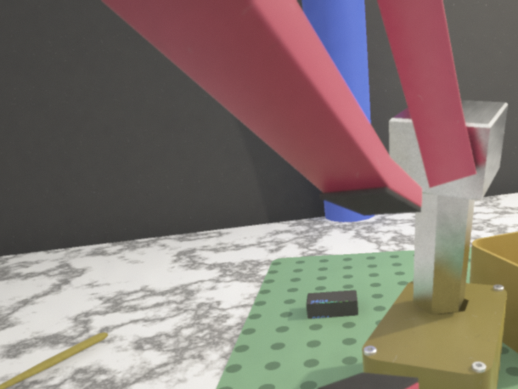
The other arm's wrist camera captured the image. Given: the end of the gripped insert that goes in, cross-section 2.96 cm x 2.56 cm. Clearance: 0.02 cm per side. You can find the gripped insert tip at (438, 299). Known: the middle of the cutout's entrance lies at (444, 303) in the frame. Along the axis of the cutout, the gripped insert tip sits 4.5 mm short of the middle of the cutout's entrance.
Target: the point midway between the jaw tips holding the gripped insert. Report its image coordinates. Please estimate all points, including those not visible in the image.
(450, 178)
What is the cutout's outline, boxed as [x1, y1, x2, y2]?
[419, 293, 468, 314]
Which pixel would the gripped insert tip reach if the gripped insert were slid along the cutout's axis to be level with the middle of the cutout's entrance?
(438, 306)
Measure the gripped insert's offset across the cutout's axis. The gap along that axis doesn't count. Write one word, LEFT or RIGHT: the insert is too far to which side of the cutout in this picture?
LEFT
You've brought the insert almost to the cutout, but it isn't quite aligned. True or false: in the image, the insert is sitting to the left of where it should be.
True
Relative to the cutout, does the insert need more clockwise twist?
No.
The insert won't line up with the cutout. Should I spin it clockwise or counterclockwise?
Spin it 3.7° counterclockwise.
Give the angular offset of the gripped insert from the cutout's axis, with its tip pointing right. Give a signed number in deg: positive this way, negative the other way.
-1.9
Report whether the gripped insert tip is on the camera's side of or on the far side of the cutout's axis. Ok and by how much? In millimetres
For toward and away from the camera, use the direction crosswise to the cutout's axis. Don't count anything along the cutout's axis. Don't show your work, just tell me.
Camera's side, 5 mm
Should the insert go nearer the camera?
No
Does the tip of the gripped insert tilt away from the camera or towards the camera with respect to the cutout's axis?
Away
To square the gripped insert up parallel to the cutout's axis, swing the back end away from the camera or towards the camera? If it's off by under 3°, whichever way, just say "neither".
Away
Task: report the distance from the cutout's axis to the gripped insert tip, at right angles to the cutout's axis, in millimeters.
6 mm
